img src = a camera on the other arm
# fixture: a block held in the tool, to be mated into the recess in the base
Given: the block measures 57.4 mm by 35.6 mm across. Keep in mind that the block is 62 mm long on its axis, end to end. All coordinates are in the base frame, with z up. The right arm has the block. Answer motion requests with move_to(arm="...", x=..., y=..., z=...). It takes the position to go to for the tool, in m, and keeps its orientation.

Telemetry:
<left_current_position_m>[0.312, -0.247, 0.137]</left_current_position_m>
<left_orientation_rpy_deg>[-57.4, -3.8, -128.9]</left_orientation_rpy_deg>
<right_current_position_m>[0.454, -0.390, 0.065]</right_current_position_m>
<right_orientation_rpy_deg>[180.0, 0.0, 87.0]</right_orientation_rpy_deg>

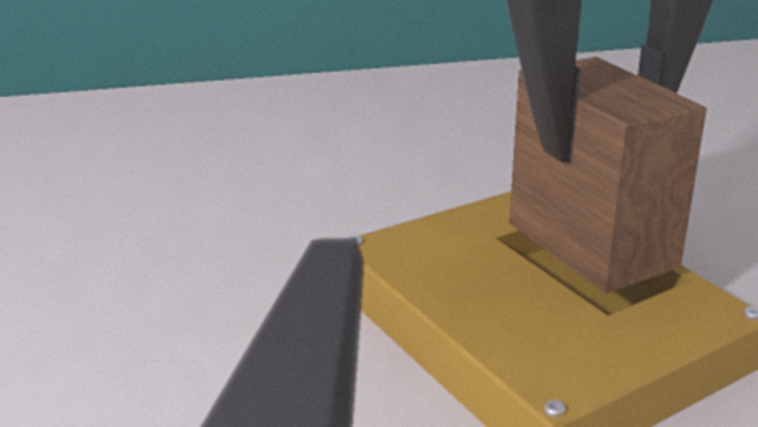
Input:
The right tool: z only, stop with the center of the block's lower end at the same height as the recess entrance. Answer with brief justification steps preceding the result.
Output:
Now at [0.454, -0.390, 0.065]
Move by [0.000, 0.000, -0.005]
x: 0.454 + 0.000 = 0.454
y: -0.390 + 0.000 = -0.390
z: 0.065 - 0.005 = 0.060
Final answer: move_to(arm="right", x=0.454, y=-0.390, z=0.060)

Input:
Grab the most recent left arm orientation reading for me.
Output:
[-57.4, -3.8, -128.9]
